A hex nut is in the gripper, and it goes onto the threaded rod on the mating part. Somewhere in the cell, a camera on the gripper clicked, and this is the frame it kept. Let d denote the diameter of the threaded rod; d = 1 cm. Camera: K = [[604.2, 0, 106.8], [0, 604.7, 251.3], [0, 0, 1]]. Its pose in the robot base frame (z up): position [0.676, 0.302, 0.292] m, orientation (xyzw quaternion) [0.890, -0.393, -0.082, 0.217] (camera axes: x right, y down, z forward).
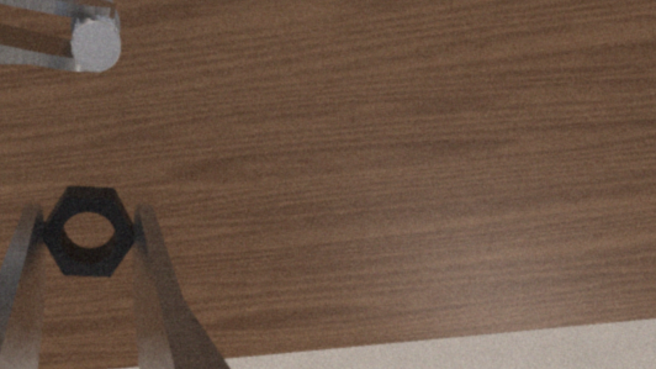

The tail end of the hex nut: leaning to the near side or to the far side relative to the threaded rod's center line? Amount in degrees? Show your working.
If it were straight, the hex nut would be seen about 24° from end-on
It's seen about 20° from end-on
Its tail end leans 24 - 20 = 4° to the near side, so its leading end points to the far side
Final answer: Near side, 4°
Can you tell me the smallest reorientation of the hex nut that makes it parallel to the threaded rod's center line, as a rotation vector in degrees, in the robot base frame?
[4, -2, 0]
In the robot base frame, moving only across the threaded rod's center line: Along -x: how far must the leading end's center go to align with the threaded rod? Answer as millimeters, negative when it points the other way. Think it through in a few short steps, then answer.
Move right ≈ 1.3 mm, along [0.67, -0.74, 0.00]
Move to the far side ≈ -33.5 mm, along [-0.74, -0.67, 0.00]
x: 1.3 × 0.67 + -33.5 × -0.74 = 25.7 mm
Final answer: -25.7
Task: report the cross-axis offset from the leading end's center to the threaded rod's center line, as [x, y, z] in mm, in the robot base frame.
[25.7, 21.4, 0.0]
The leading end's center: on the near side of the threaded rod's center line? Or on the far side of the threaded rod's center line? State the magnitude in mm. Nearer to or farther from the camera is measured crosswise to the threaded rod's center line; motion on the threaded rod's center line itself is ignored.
Far side, 33.5 mm
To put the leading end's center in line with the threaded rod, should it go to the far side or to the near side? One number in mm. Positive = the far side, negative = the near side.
-33.5
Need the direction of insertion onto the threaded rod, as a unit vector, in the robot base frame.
[0.00, 0.00, -1.00]
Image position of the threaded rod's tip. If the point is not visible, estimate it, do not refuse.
(96, 47)
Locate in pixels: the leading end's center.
(89, 223)
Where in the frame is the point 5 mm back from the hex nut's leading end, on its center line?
(88, 232)
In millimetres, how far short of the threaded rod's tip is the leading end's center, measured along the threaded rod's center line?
Unclear when looking along the axis: probably 4 to 17 mm. A look from the side would settle it.
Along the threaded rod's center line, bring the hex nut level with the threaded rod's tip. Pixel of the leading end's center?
(89, 207)
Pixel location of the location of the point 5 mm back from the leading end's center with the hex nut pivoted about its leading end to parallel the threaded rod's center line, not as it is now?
(89, 234)
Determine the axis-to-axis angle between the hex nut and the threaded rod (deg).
5°
